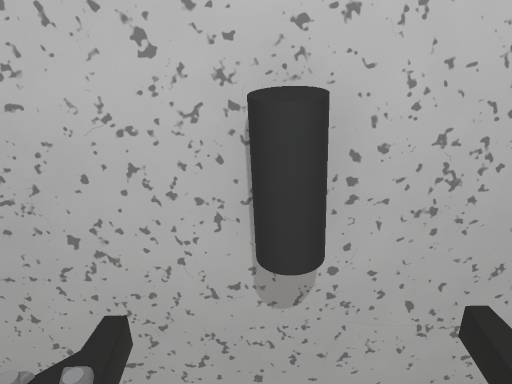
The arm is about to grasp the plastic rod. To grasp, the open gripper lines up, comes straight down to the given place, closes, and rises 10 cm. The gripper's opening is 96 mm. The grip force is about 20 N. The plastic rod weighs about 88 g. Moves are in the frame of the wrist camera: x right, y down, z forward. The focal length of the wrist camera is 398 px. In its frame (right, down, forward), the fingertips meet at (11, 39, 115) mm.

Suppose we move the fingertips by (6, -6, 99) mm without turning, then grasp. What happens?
It's held firmly, and lifts cleanly.

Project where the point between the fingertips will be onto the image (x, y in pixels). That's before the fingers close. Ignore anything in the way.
(287, 252)

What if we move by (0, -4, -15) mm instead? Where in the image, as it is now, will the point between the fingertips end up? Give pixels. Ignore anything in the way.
(301, 332)

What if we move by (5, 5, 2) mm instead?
(311, 343)

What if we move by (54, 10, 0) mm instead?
(482, 359)

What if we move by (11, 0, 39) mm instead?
(315, 292)

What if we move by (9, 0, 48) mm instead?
(304, 286)

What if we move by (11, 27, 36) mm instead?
(314, 364)
